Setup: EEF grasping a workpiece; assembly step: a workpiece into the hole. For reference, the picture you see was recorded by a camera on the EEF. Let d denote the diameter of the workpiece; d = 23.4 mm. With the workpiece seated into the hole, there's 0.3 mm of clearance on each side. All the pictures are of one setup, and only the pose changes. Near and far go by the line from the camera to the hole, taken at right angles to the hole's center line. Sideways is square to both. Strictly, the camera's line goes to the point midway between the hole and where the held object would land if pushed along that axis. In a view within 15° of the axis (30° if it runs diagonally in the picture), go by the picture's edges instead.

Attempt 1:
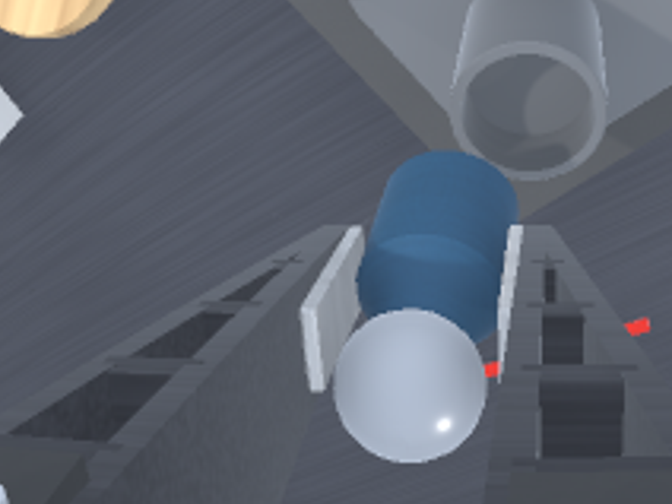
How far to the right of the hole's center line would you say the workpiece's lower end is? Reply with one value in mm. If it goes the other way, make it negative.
-12
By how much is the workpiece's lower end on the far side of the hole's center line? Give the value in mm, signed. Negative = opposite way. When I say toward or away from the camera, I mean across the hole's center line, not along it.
11
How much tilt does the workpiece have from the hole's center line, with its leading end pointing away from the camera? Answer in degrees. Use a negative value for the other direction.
-1
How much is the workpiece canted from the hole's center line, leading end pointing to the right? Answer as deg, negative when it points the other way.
3
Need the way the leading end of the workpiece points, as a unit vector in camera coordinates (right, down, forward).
[0.05, -0.62, 0.79]

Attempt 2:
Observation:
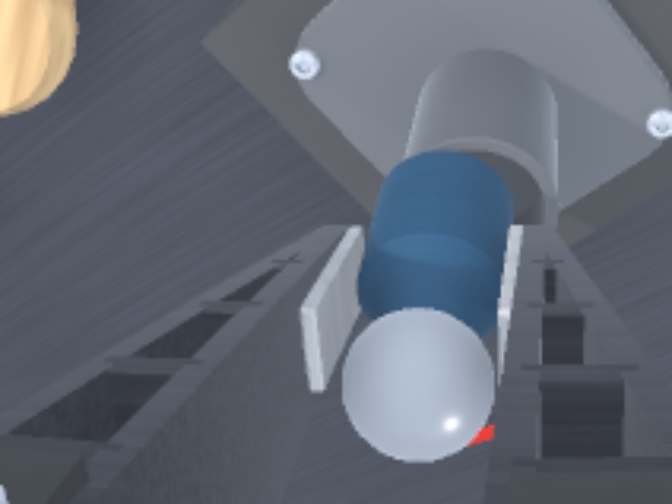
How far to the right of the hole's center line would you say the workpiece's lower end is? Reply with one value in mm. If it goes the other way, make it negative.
-5
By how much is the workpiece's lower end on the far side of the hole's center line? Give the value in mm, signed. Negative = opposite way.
0
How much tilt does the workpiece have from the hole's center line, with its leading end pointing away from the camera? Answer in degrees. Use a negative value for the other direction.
-2
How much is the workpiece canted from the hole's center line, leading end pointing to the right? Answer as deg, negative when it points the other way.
0
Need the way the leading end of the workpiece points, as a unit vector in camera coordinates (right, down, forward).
[0.00, -0.61, 0.79]

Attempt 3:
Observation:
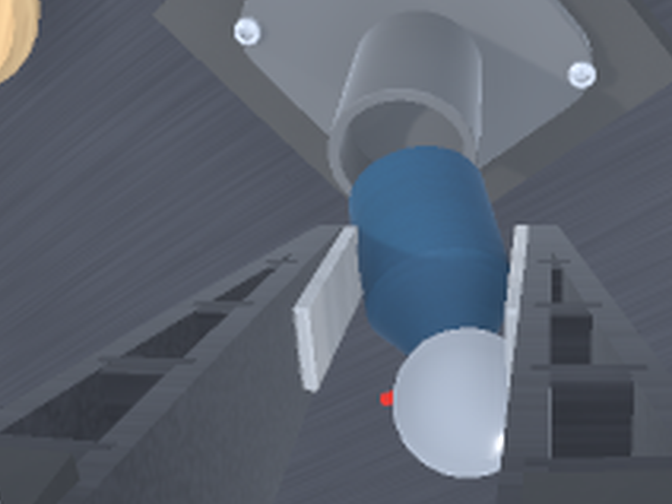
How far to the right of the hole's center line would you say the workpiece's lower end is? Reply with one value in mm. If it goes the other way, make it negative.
4
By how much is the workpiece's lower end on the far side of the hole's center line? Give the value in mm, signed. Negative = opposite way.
-4
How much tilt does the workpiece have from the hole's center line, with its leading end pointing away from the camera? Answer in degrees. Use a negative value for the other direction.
-8
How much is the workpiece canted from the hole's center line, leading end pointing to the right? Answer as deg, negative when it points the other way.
-15
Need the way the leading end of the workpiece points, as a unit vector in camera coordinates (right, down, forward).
[-0.26, -0.72, 0.64]

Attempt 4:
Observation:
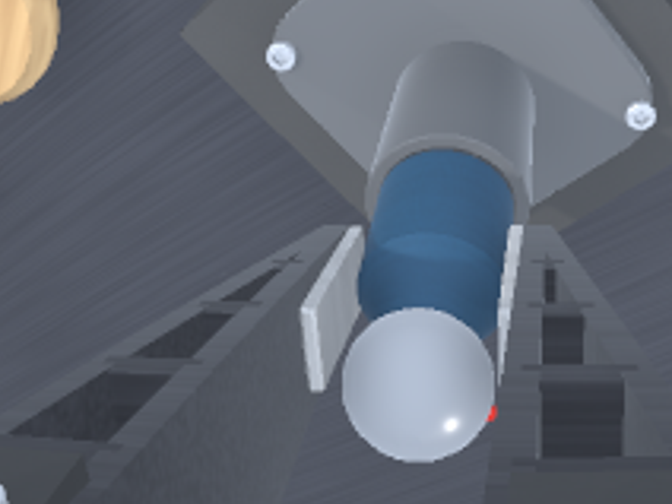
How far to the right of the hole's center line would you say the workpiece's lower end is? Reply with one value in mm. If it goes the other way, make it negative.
0
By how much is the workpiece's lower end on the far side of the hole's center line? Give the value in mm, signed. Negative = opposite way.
0
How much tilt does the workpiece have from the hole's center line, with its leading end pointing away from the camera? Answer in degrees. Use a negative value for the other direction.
0
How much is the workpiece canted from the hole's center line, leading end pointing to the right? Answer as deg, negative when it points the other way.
0
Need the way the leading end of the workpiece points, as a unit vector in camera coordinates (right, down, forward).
[0.00, -0.61, 0.79]

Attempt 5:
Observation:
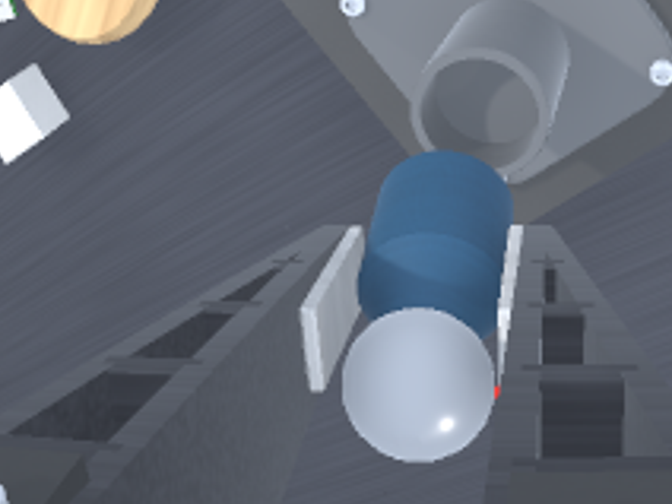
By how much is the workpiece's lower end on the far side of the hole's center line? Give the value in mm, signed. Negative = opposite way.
4
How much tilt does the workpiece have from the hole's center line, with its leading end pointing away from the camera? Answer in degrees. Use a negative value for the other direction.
-3
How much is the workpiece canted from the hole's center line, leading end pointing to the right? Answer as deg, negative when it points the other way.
-8
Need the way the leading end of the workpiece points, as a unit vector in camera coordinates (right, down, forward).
[0.00, -0.61, 0.79]

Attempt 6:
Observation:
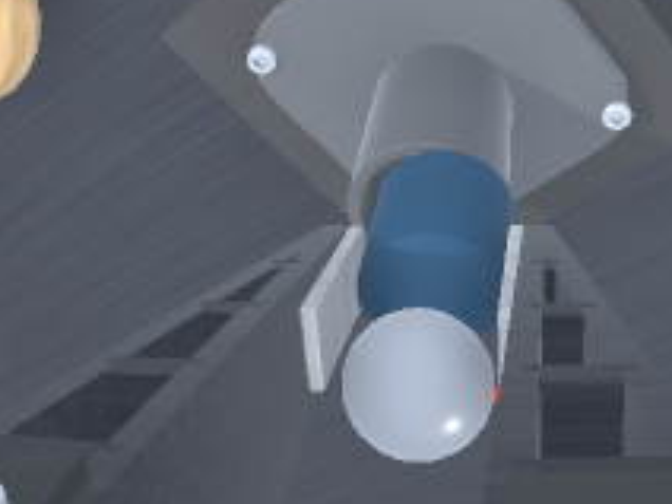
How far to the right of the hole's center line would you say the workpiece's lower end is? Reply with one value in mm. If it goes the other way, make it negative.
3
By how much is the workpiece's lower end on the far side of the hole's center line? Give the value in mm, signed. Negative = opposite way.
-3
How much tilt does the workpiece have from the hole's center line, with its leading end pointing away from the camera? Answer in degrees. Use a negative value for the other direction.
2
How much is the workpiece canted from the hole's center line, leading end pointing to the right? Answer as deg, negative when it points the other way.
1
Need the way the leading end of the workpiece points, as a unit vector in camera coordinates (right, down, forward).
[0.00, -0.61, 0.79]

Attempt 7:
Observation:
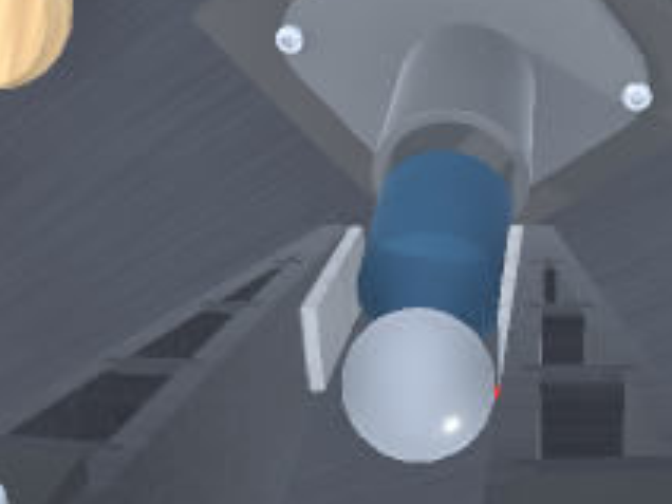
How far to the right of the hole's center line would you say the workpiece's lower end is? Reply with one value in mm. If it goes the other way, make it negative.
0
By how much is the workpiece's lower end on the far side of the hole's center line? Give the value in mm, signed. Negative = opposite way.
0
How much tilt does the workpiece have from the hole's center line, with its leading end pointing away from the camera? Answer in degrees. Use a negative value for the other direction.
0
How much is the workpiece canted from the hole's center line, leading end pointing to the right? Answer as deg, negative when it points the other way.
0
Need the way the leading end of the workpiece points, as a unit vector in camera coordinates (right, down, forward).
[0.00, -0.61, 0.79]

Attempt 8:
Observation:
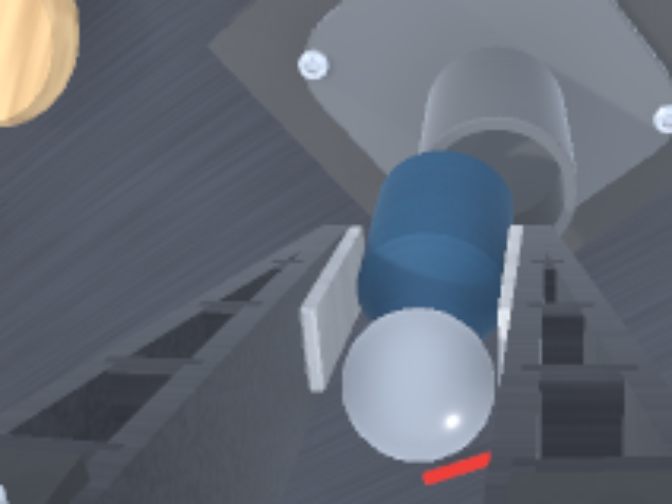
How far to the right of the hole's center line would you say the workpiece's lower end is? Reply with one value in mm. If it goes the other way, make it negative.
-8
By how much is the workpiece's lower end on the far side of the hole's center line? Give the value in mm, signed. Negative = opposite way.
2
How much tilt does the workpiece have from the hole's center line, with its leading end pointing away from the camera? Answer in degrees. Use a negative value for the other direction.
-7
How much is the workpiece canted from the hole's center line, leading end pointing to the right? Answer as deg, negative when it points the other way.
3
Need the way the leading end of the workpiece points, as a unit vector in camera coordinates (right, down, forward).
[0.00, -0.61, 0.79]
